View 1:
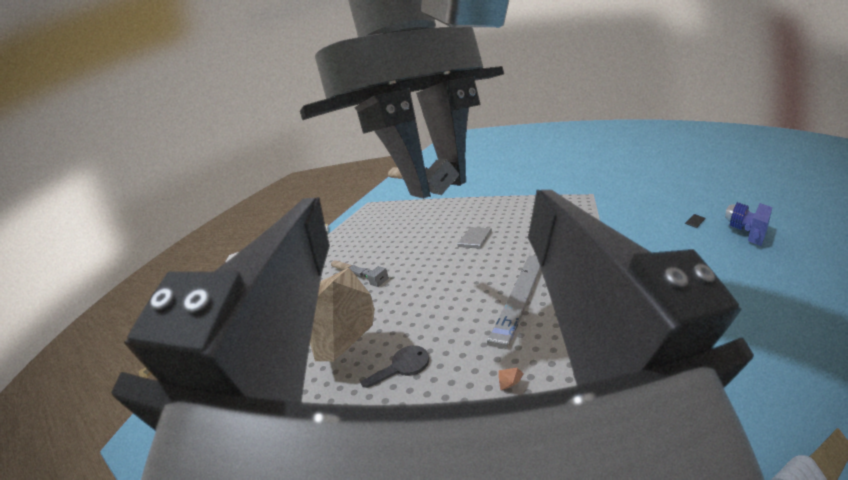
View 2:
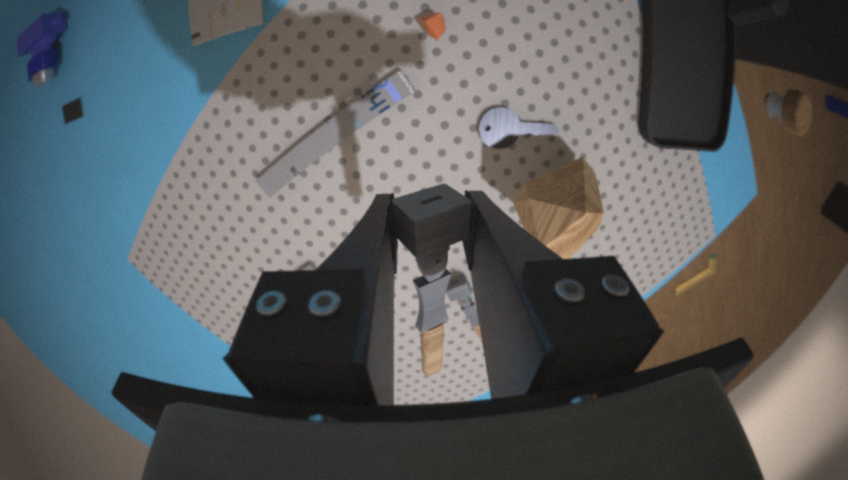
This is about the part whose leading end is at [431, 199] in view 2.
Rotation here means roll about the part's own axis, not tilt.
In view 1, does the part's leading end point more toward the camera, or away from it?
Toward
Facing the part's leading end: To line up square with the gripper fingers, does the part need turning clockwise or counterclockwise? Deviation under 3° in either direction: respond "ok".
Clockwise
